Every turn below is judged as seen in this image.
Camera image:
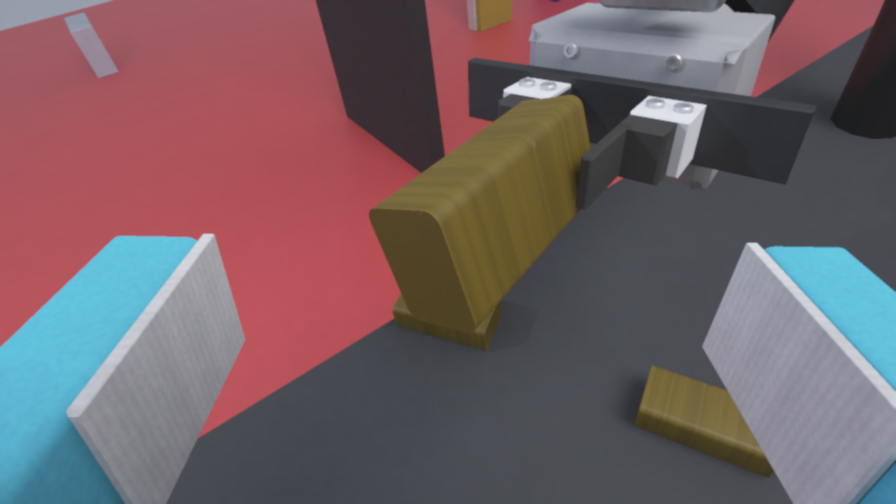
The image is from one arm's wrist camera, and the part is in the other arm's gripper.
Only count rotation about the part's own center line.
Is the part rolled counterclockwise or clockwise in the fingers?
counterclockwise
